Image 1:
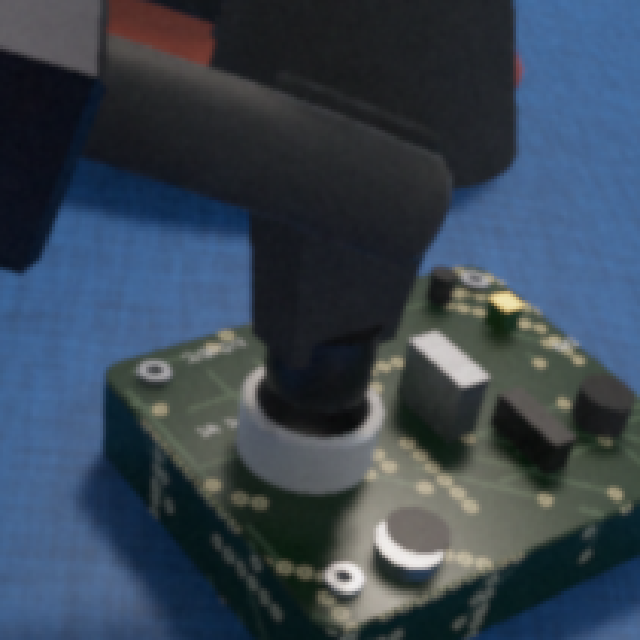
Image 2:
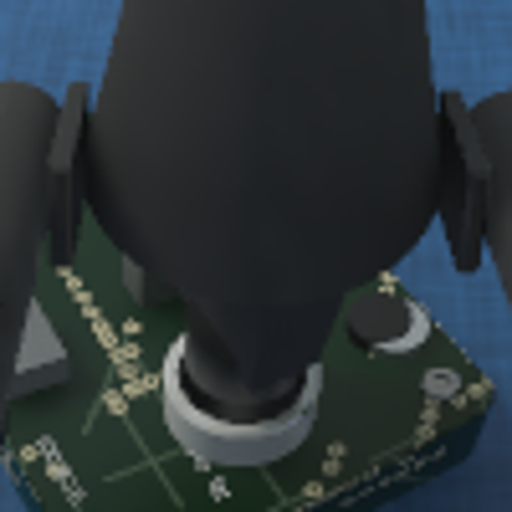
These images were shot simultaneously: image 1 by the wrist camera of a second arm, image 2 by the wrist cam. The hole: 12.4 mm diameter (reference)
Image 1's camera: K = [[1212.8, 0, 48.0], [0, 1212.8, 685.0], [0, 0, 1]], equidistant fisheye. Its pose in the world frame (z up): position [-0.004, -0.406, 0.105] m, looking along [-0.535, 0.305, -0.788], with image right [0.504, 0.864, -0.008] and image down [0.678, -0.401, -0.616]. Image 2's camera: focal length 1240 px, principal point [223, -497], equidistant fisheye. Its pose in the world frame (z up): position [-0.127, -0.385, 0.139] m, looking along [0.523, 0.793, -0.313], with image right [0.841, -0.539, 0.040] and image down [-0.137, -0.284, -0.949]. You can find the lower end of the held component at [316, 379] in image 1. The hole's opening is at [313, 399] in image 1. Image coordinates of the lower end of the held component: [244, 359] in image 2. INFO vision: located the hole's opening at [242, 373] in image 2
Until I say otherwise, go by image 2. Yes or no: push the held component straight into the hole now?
Yes. It's lined up and straight, so slide it straight in.
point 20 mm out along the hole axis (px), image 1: [338, 250]
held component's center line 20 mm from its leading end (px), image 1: [342, 226]
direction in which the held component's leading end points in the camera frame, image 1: [0.01, 0.62, 0.79]
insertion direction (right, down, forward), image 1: [0.01, 0.62, 0.79]
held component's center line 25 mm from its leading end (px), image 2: [257, 218]
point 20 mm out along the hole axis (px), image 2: [253, 267]
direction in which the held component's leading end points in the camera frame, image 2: [-0.04, 0.95, 0.31]
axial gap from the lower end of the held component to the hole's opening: 2.9 mm
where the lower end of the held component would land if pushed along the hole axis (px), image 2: [243, 373]
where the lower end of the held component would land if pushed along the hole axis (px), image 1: [312, 399]
